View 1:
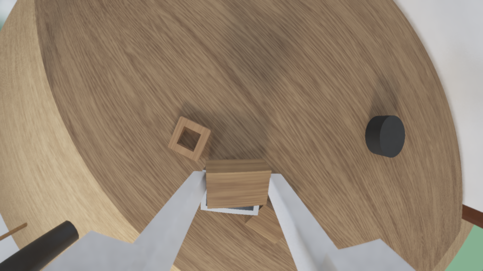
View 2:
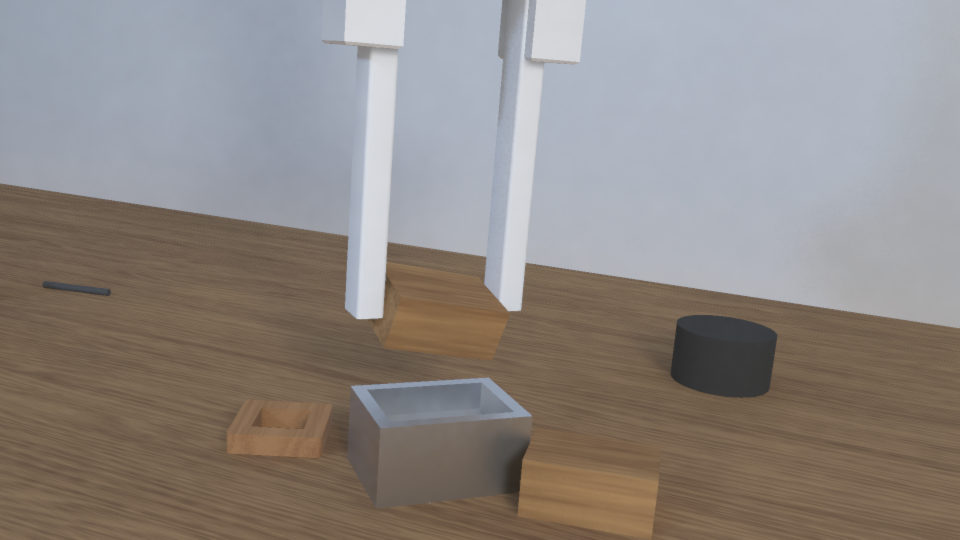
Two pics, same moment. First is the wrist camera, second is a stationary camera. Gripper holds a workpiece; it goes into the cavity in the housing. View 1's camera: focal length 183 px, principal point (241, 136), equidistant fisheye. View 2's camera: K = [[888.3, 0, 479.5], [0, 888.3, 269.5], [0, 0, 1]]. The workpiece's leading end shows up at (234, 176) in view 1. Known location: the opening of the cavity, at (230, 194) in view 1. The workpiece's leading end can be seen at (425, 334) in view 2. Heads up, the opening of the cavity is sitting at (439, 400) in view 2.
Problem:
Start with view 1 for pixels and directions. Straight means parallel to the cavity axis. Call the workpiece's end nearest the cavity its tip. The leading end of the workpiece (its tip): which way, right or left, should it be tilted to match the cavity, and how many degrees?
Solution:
Right, 11°
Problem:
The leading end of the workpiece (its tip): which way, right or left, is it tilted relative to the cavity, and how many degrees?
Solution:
Left, 11°
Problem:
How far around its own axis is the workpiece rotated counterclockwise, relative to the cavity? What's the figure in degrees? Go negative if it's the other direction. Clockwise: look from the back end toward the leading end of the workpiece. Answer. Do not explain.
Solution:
4
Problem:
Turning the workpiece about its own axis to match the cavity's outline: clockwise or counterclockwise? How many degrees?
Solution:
4 degrees clockwise
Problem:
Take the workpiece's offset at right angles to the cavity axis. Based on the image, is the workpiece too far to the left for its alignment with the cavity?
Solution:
No
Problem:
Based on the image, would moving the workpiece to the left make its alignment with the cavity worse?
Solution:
No
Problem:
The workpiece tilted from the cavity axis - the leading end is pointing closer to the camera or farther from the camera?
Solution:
Closer
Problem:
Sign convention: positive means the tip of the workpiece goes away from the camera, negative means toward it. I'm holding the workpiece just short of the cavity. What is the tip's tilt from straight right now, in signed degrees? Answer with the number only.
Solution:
-13
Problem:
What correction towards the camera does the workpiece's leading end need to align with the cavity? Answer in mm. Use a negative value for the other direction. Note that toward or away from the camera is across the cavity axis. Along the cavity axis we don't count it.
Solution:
-23.2
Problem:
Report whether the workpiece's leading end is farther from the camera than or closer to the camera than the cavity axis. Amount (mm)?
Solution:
23.2 mm closer
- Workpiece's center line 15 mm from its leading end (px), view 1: (237, 186)
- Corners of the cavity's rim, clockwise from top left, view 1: (207, 175), (257, 180), (253, 210), (205, 205)
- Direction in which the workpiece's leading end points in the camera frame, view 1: [-0.19, -0.31, 0.93]
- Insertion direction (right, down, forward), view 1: [-0.02, -0.07, 1.00]
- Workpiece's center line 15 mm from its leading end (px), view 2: (438, 299)
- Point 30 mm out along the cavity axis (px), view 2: (444, 321)
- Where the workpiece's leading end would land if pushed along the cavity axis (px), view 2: (422, 379)
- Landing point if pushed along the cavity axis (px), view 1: (234, 170)
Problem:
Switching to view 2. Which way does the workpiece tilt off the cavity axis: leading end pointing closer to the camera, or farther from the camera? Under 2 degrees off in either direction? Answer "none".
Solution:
Farther
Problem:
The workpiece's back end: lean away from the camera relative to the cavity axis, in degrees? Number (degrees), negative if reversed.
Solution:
-8
